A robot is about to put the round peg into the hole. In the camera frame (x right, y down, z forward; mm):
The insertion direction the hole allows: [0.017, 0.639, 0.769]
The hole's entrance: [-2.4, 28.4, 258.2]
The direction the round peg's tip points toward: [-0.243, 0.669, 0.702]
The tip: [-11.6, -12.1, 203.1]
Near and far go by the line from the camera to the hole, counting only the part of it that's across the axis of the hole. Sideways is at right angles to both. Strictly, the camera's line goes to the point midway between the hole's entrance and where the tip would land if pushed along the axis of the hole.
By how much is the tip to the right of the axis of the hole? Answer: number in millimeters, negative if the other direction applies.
-8.3
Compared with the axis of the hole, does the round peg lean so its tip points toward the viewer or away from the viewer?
toward
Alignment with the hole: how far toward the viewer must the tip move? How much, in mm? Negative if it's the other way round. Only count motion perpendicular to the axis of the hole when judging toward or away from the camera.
-3.5
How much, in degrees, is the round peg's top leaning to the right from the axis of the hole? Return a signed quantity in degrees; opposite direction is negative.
15
